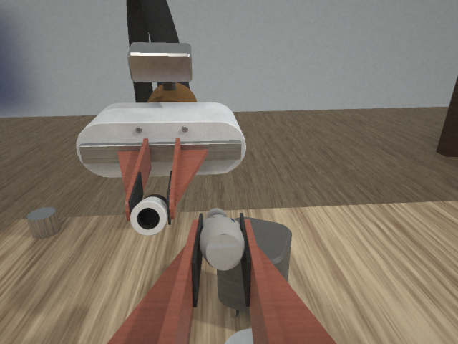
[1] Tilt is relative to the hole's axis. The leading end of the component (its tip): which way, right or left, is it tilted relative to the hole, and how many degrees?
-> Right, 1.5°
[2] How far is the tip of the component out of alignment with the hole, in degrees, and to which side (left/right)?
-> 1.5 degrees, right
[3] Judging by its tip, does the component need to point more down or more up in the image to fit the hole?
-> up
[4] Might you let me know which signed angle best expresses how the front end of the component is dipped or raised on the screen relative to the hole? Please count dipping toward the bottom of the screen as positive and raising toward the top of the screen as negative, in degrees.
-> +2.9°
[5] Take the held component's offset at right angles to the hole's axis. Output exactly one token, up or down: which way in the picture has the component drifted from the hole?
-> up
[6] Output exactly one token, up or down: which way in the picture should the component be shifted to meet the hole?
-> down
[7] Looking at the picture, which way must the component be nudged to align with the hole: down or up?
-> Down
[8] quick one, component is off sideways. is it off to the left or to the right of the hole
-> to the right
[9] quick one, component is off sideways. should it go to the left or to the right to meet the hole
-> to the left
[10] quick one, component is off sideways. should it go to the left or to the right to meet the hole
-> to the left
